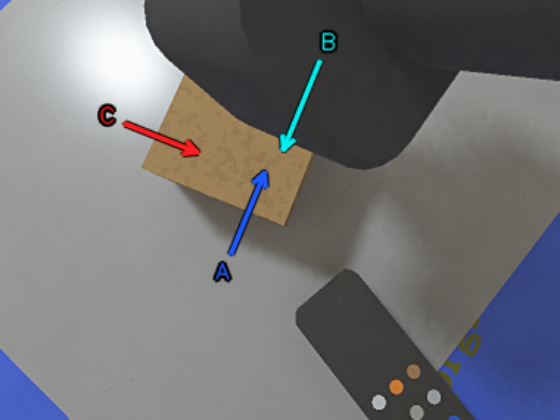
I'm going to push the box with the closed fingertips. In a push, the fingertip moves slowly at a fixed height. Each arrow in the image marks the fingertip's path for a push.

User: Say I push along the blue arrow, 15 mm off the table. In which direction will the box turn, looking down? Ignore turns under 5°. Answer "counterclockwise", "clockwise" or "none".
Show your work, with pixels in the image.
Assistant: The push goes from (231, 253) to (264, 173).
In the image, it goes mostly up.
The center of mass is at (243, 148). Projected to the push's height, it's at (246, 153).
The push's line passes right of the center of mass.
Pushing up, right of the center of mass, turns it counterclockwise.
Answer: counterclockwise
